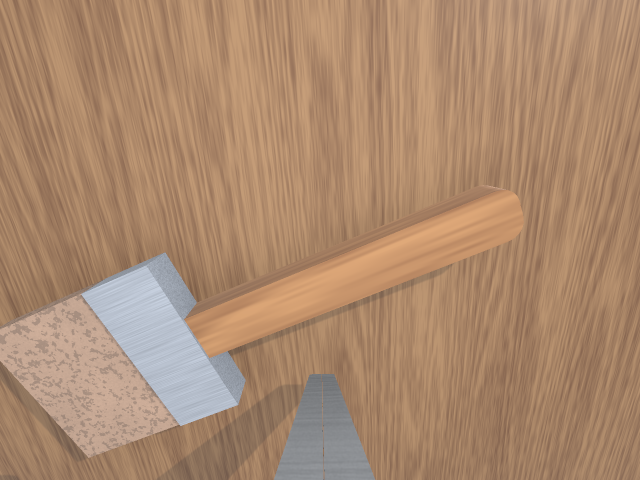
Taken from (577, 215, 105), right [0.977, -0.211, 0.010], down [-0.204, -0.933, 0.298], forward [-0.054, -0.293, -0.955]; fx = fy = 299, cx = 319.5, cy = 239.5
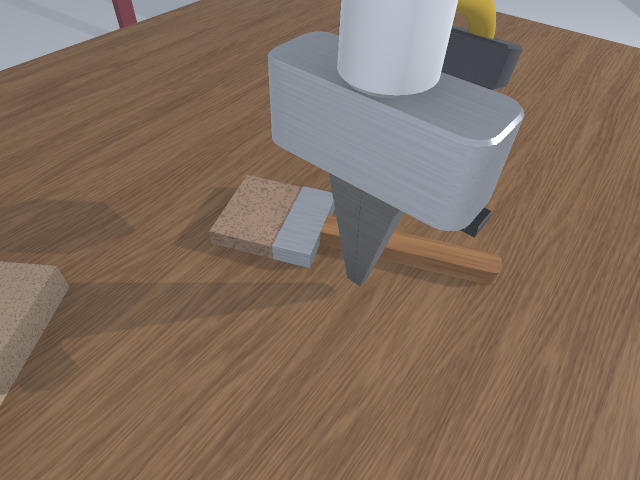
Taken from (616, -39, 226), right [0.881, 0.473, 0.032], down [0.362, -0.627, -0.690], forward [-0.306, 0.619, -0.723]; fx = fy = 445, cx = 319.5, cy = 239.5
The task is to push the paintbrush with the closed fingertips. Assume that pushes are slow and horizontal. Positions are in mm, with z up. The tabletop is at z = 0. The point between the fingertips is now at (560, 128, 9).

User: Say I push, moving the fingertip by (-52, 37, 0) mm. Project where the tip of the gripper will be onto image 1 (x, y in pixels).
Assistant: (162, 327)

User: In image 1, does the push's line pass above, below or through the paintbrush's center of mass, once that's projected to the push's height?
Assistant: Through it

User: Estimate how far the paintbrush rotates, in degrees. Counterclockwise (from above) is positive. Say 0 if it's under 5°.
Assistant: 0

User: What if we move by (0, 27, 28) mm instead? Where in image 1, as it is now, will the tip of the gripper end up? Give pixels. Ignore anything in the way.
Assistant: (303, 378)

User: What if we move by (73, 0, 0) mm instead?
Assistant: (508, 346)

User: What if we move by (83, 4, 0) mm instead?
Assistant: (532, 334)

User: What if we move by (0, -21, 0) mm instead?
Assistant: (332, 421)
